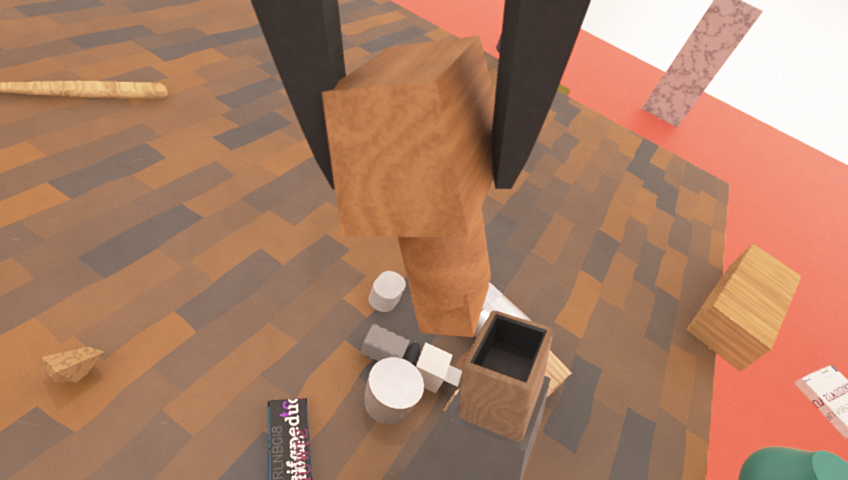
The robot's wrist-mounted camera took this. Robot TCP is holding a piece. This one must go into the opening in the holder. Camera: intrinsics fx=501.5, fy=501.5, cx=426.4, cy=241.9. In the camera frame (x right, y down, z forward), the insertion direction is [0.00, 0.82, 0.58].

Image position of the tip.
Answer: (456, 311)

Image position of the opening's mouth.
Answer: (510, 345)

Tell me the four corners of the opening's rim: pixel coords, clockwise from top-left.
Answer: (497, 315), (544, 330), (524, 380), (473, 361)

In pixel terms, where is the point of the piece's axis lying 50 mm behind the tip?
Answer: (426, 154)

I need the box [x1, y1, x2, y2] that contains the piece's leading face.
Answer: [422, 288, 487, 337]

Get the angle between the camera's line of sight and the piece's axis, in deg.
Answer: 50.8°

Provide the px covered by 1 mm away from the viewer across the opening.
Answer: 2.3

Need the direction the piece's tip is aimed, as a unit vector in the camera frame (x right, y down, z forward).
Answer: [0.18, 0.84, 0.51]

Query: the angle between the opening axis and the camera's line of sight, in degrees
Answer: 44.0°

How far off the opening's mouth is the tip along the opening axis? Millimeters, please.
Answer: 15.0 mm

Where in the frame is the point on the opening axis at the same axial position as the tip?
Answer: (514, 310)

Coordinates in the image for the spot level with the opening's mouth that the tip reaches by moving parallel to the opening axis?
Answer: (454, 346)

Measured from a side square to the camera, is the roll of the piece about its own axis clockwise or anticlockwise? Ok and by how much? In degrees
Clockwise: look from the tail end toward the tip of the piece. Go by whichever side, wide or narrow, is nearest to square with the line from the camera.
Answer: clockwise, 21.2°

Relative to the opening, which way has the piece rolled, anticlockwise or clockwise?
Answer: anticlockwise

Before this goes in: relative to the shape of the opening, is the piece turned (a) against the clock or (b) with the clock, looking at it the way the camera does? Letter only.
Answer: a

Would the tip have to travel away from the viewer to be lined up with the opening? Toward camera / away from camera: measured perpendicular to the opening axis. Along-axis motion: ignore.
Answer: yes

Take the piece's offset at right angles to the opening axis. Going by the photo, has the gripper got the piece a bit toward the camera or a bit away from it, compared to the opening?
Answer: A bit toward the camera, 3.0 mm.

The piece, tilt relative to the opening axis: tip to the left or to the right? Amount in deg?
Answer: right, 10.8°

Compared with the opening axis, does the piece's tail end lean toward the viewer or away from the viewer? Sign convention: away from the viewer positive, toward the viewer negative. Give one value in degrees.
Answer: 2.0

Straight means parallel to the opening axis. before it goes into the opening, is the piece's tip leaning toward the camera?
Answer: yes

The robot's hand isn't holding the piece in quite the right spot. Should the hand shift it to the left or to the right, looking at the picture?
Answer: It should shift it to the right.

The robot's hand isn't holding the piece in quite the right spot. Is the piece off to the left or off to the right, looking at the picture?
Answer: It's off to the left.

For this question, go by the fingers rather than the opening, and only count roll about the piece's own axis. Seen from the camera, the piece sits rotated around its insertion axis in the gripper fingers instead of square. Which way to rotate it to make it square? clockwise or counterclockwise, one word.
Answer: counterclockwise

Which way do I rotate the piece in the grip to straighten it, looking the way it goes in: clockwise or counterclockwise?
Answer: counterclockwise

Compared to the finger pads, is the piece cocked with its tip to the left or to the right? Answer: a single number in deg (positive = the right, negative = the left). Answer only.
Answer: 10.3
